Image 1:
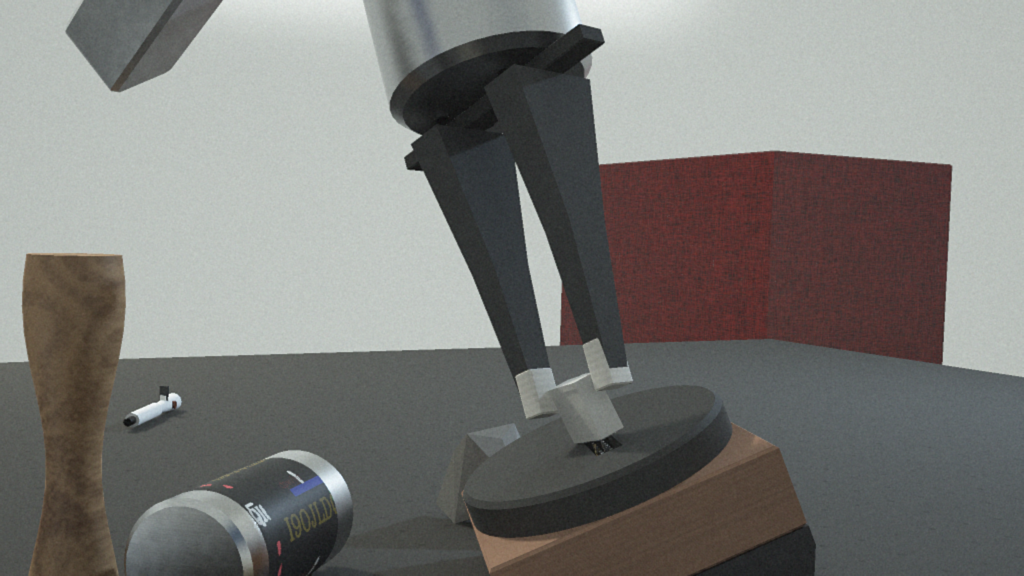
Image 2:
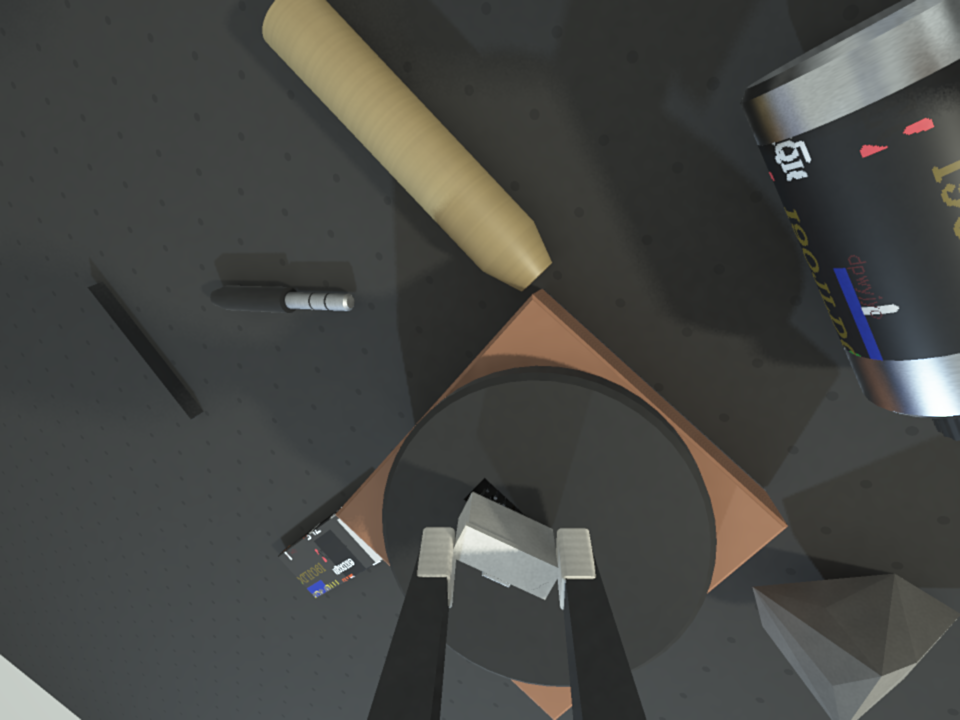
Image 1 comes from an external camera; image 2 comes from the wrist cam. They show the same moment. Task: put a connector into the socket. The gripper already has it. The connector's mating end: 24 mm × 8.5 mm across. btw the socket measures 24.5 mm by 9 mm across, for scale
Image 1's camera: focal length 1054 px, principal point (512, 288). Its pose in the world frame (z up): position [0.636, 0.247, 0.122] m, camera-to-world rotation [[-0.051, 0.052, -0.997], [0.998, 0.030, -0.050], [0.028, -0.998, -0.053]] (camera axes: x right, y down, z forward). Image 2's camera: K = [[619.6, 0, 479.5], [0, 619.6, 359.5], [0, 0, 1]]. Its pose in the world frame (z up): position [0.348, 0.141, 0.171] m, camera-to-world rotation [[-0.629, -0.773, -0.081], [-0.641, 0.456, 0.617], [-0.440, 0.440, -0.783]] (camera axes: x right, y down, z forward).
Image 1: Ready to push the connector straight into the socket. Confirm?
Not yet. Swing the connector's back end 5 degrees right and 8 degrees towards the camera, pivoting on its leading end. Roll it 15 degrees clockwise, as seen from its back end. Then slide it straight in.
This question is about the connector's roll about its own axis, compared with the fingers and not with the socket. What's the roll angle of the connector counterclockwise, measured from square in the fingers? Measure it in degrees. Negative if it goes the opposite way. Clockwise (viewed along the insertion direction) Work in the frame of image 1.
-26
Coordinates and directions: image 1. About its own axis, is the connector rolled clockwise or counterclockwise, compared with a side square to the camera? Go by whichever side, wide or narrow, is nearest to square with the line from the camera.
counterclockwise
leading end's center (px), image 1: (598, 436)
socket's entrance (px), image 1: (601, 442)
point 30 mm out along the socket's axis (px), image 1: (568, 357)
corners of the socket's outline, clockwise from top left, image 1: (580, 440), (605, 430), (622, 445), (596, 456)
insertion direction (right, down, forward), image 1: [0.36, 0.93, 0.10]
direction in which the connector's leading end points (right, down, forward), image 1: [0.45, 0.89, -0.04]
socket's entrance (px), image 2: (506, 519)
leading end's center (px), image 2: (505, 523)
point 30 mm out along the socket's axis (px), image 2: (485, 574)
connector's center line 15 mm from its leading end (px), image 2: (505, 552)
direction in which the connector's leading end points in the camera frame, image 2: [0.04, -0.22, 0.97]
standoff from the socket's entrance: 0.2 cm
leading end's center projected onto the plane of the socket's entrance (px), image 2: (507, 519)
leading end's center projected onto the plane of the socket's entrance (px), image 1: (601, 442)
